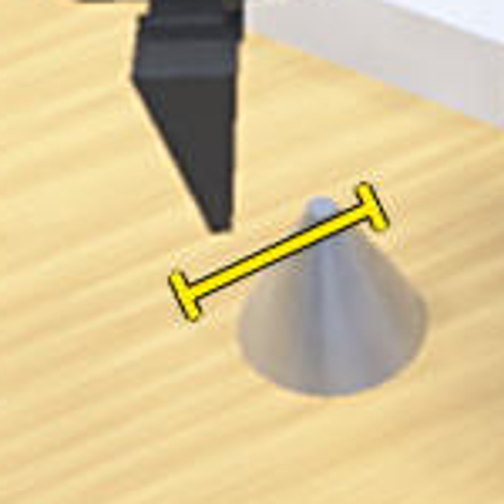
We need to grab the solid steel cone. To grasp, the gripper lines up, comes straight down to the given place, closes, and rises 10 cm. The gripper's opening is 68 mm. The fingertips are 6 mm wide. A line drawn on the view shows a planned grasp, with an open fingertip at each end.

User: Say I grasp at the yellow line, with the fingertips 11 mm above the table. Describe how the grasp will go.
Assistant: A finger catches its edge, and pushes it aside.
